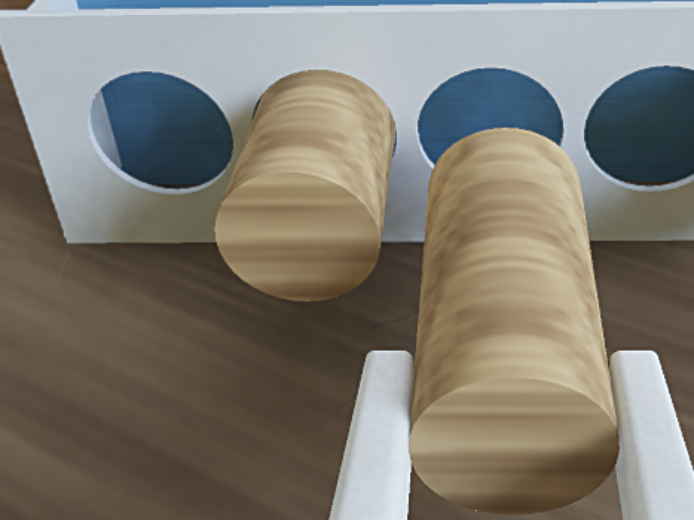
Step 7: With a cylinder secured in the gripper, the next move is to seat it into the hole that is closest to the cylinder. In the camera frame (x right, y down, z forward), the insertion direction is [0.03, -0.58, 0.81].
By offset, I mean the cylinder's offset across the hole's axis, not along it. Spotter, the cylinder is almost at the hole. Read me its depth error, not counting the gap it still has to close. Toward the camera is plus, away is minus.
-2.3 mm
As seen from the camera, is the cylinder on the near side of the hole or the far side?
far
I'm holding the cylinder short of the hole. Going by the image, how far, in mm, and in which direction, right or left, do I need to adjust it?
2.2 mm, left
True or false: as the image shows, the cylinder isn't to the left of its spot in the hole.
True
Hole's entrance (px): (490, 132)
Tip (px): (503, 192)
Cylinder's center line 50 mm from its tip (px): (512, 417)
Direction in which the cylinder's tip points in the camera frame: [0.03, -0.58, 0.81]
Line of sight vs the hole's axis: 32°
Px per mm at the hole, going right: 5.4
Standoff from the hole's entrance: 16.0 mm
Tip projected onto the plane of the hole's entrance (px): (502, 142)
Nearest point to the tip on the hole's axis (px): (491, 182)
